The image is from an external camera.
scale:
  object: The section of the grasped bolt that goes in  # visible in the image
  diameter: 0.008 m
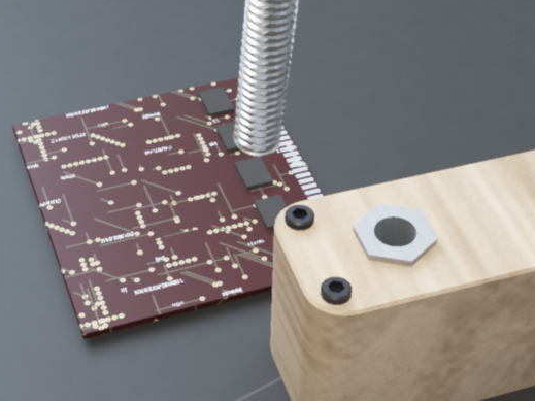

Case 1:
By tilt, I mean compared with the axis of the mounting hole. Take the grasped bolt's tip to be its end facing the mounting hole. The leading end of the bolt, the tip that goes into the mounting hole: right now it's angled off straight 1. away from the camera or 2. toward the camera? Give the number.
1
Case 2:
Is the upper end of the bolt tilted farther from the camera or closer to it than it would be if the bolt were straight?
closer
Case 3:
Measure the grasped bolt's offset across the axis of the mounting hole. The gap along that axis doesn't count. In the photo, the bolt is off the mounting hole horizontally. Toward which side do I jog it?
The right side
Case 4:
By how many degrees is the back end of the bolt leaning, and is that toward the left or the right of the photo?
4°, toward the right.
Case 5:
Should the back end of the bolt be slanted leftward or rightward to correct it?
It should be slanted leftward.
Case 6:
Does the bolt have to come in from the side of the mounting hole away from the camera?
No
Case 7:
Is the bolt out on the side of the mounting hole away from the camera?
No
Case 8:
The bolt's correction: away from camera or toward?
Away from the camera.
